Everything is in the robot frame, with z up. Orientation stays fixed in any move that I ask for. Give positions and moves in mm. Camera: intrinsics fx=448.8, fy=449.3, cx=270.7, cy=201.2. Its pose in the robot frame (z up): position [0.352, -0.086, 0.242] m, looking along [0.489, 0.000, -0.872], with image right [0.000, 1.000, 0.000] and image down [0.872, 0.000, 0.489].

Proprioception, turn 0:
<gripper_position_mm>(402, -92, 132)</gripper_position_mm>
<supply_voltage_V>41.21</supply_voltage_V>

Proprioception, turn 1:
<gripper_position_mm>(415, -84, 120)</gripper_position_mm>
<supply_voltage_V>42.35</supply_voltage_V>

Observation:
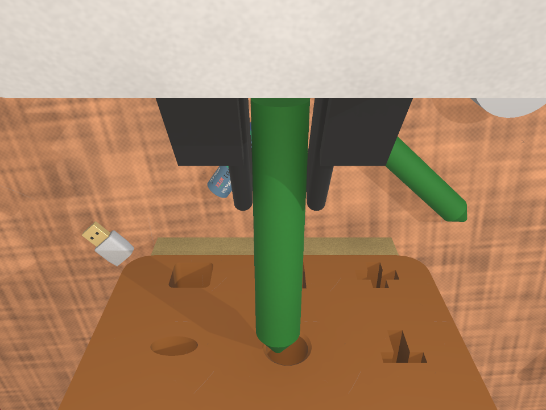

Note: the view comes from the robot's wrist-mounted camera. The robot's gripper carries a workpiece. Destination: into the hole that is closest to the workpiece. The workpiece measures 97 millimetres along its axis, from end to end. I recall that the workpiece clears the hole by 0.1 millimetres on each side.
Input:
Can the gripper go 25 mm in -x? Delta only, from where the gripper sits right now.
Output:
(-25, 0, 0)
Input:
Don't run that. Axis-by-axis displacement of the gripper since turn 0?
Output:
(13, 8, -12)
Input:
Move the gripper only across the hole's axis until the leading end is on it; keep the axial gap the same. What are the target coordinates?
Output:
(415, -80, 115)
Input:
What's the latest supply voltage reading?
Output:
42.35 V
